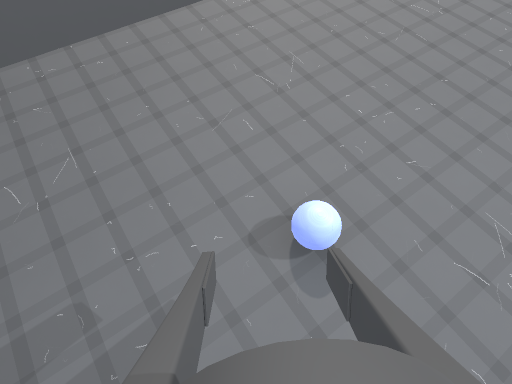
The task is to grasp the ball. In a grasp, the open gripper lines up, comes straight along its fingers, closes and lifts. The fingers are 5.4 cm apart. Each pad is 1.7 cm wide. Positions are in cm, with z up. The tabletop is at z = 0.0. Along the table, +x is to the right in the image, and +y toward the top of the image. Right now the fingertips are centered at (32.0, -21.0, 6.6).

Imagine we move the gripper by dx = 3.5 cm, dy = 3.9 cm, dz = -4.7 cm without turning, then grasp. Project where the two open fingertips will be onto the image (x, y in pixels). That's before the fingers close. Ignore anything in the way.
(278, 231) and (355, 229)

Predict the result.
It's held firmly, and lifts cleanly.

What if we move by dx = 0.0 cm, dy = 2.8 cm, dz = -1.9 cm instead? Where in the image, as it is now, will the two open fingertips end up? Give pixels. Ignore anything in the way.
(222, 228) and (314, 226)

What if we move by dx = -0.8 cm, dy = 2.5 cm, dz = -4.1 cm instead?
(213, 248) and (296, 246)

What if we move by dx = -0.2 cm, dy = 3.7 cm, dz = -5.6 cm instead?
(224, 239) and (300, 237)

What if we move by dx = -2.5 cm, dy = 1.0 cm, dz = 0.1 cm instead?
(166, 247) and (275, 244)
